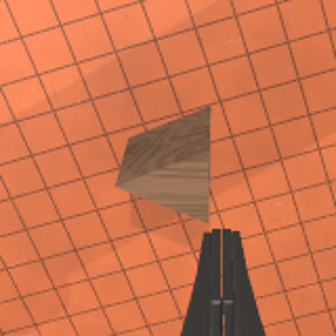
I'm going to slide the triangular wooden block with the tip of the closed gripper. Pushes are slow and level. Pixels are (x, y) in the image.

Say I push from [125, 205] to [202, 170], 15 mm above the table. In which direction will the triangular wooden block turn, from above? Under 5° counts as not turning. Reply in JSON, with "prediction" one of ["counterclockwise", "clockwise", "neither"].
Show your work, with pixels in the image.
In the image, it goes mostly right.
The center of mass is at [180, 161]. Projected to the push's height, it's at [181, 155].
The push's line passes below the center of mass.
Pushing right, below the center of mass, turns it counterclockwise.
Answer: {"prediction": "counterclockwise"}
